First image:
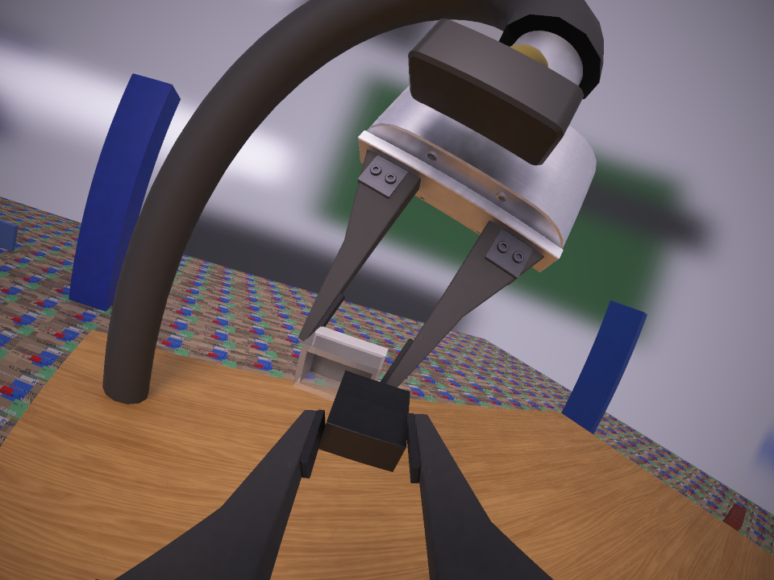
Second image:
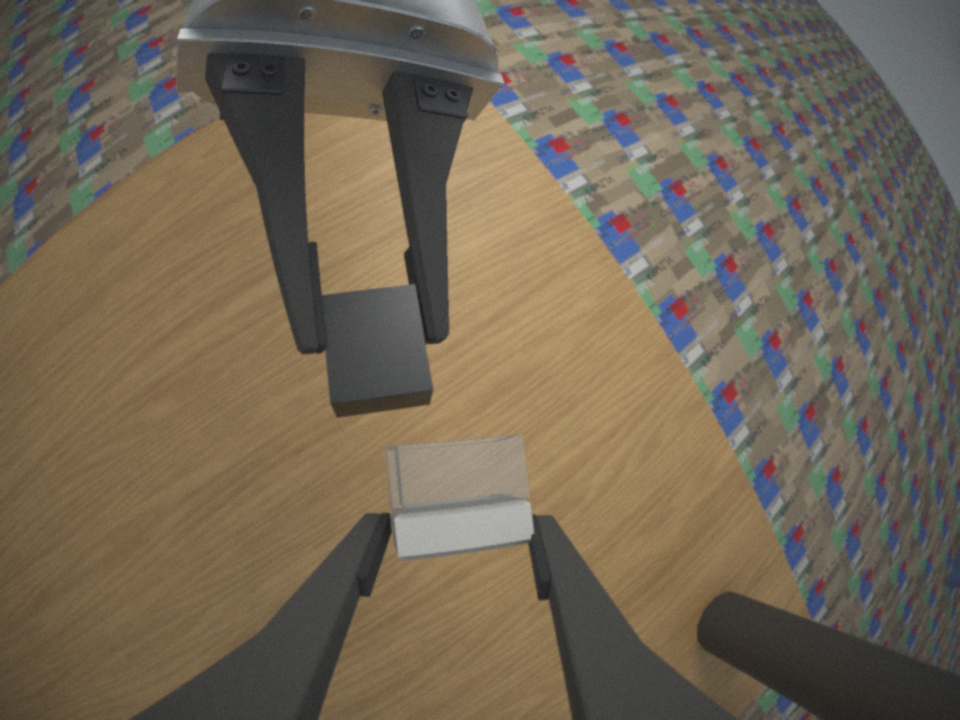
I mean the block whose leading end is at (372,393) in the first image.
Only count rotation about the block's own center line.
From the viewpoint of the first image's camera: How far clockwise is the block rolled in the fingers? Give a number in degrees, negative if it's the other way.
17
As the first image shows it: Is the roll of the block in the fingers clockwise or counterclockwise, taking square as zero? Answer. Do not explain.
Clockwise
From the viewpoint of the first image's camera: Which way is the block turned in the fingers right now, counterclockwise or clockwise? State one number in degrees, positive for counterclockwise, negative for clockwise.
-17
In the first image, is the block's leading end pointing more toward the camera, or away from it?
Away
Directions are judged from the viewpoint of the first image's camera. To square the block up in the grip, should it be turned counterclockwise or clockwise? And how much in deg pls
17° counterclockwise
